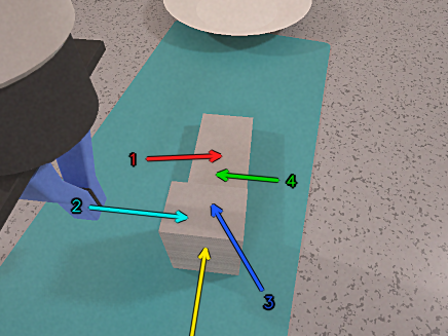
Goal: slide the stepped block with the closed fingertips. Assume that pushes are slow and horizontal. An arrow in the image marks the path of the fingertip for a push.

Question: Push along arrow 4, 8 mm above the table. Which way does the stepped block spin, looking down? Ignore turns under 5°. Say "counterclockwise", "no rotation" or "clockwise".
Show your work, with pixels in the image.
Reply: The push goes from (277, 180) to (218, 174).
In the image, it goes mostly left.
The center of mass is at (214, 198). Projected to the push's height, it's at (214, 207).
The push's line passes above the center of mass.
Pushing left, above the center of mass, turns it counterclockwise.
Answer: counterclockwise
